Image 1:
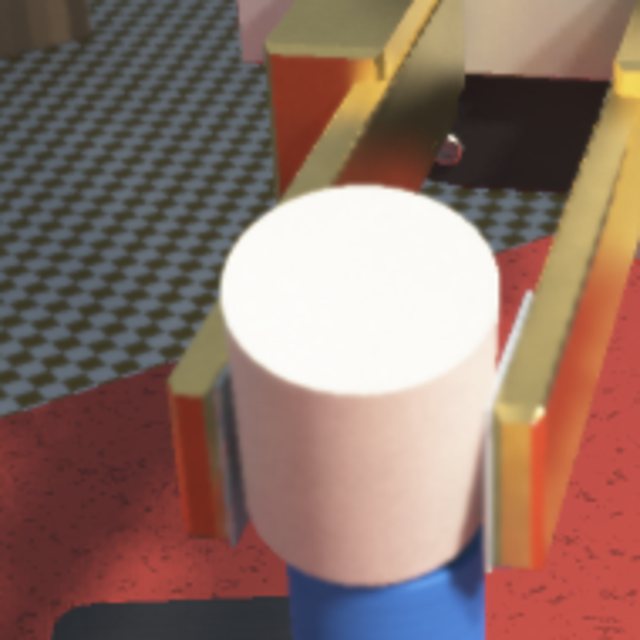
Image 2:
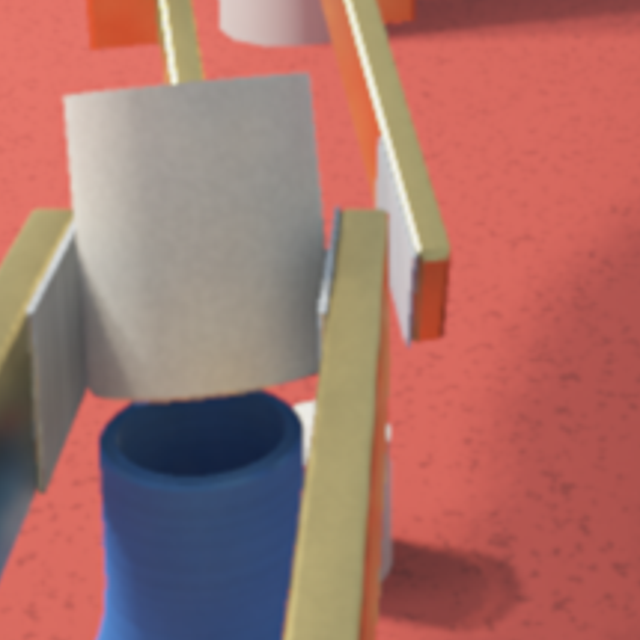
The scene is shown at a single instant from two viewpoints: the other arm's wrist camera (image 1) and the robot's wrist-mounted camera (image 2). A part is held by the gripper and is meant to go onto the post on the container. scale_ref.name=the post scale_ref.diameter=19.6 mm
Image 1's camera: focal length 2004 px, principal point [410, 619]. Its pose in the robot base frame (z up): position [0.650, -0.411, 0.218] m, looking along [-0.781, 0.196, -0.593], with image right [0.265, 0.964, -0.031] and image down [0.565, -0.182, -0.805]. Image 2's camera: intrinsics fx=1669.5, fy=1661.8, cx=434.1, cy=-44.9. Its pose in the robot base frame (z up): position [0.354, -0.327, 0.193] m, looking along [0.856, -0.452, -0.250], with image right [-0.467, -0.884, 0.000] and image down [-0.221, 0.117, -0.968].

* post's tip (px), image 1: [384, 530]
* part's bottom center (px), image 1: [367, 486]
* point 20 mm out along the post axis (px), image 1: [375, 349]
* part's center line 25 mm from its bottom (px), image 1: [361, 309]
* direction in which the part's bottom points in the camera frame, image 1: [0.00, 0.55, 0.84]
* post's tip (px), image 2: [201, 430]
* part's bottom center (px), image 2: [214, 377]
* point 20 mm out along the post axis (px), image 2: [194, 237]
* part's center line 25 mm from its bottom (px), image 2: [191, 115]
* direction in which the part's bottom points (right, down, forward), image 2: [0.10, 0.99, -0.09]
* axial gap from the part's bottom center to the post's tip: 5.3 mm
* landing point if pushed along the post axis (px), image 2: [216, 427]
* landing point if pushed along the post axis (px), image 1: [369, 532]

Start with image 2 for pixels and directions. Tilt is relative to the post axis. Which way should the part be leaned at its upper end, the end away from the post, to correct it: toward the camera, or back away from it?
Toward the camera

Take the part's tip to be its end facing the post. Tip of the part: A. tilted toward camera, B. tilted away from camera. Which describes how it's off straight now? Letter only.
A

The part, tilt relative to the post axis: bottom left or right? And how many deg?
right, 3°

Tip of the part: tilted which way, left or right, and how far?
3° to the right

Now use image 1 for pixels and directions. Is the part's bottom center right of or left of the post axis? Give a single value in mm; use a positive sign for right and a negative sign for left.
-1.4
